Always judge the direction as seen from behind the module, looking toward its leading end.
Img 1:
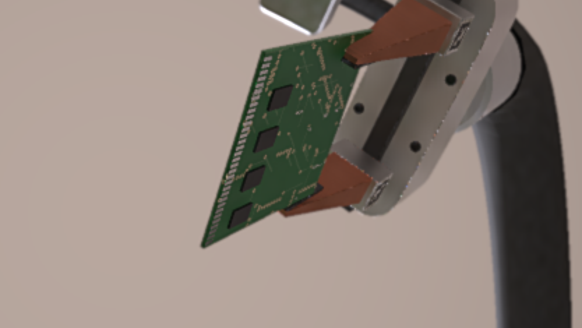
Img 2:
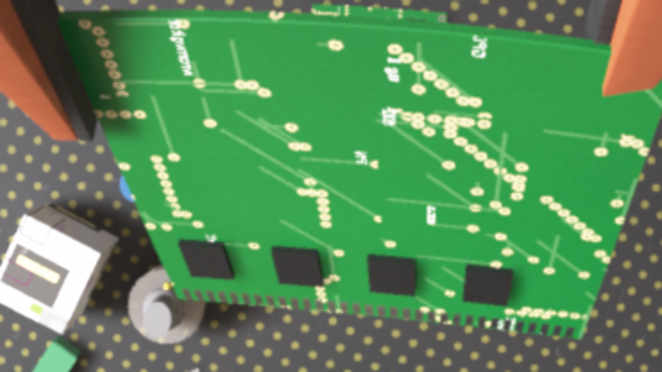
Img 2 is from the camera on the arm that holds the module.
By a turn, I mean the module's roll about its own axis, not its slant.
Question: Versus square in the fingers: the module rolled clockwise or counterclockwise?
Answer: clockwise
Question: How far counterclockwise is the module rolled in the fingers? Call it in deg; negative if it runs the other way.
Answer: -5
